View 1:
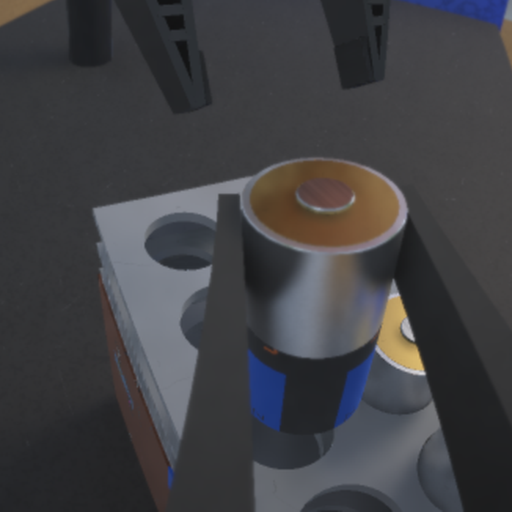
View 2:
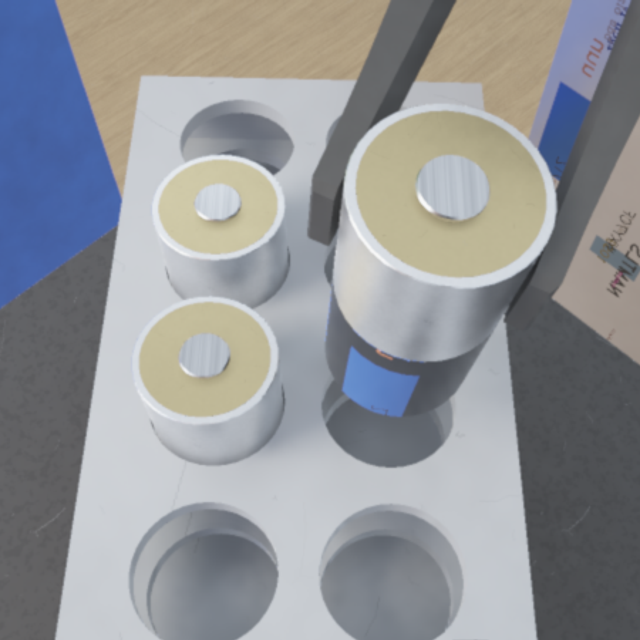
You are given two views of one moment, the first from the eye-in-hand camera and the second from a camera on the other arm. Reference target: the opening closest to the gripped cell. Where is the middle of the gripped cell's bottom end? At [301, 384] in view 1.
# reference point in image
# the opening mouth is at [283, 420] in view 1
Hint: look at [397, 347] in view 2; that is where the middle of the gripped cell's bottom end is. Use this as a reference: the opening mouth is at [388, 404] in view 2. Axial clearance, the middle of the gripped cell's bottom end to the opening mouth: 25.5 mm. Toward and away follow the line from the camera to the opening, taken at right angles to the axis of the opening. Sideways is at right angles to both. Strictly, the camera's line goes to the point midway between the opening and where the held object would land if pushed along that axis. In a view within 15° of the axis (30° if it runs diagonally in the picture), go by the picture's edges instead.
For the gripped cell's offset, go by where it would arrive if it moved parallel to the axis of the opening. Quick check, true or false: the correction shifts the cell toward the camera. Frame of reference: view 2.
True
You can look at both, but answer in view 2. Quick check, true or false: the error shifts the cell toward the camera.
False
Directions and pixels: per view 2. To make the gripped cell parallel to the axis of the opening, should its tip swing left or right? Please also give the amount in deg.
Right, 4 deg
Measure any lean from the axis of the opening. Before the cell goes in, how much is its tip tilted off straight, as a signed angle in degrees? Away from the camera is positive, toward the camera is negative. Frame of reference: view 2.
+6°
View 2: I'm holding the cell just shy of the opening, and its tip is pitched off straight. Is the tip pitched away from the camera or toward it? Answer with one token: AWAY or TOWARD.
AWAY
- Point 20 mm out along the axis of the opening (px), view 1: [295, 388]
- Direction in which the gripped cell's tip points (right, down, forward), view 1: [0.03, 0.89, 0.46]
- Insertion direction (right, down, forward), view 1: [-0.05, 0.84, 0.54]
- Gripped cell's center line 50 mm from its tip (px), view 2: [438, 228]
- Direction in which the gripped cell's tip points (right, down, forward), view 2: [-0.07, 0.32, 0.94]
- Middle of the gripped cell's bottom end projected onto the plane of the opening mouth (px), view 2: [389, 397]
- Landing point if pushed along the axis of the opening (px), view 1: [286, 425]
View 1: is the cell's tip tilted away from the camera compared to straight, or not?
no
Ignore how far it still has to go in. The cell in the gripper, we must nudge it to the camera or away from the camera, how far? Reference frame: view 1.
Away from the camera, 1.5 mm.
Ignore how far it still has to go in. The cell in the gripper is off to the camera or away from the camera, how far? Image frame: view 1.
To the camera, 1.5 mm.
